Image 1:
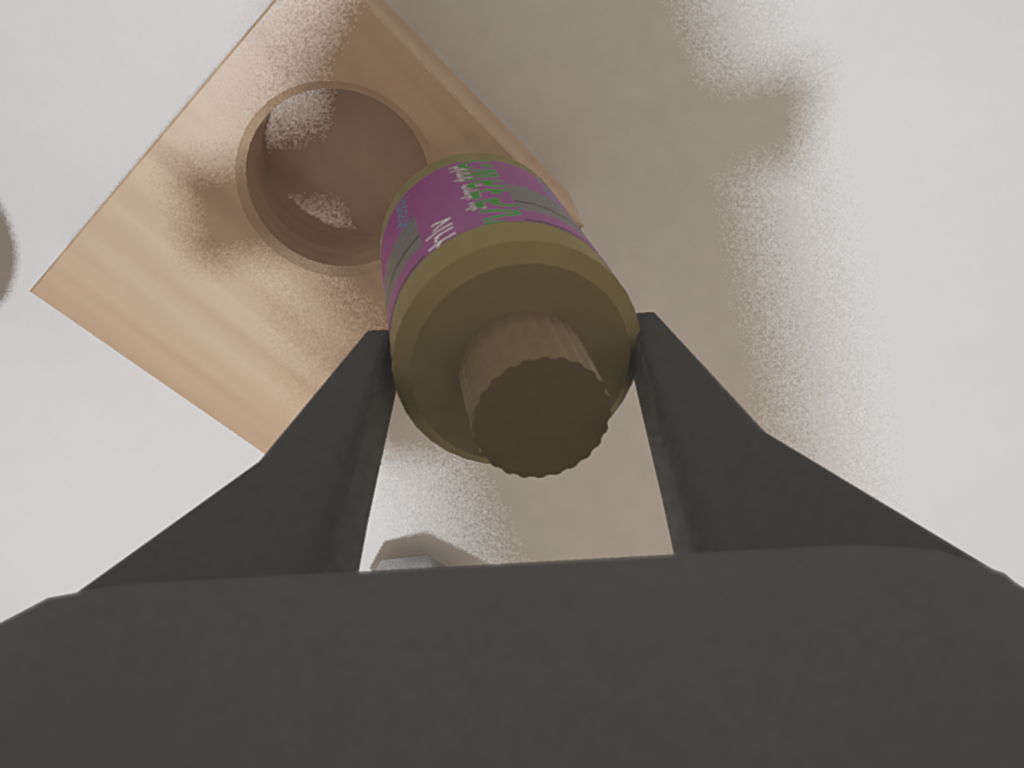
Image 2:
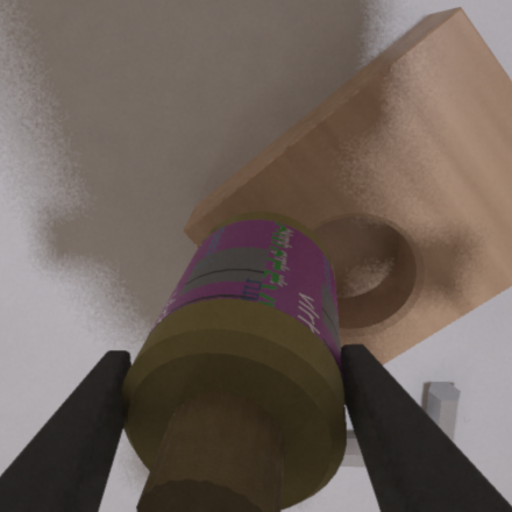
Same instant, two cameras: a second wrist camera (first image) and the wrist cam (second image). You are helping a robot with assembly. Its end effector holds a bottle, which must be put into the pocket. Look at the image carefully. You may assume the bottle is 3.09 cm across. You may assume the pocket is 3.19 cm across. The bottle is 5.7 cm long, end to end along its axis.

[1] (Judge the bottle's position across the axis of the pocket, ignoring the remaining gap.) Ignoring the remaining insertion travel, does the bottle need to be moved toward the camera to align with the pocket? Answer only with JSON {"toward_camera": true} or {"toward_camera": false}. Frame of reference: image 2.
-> {"toward_camera": false}
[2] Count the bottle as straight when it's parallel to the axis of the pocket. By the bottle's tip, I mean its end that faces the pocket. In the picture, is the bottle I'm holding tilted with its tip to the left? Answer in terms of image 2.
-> No
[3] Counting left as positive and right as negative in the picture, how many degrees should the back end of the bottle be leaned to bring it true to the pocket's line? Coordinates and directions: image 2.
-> -6°
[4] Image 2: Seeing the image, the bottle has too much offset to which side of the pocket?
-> The left
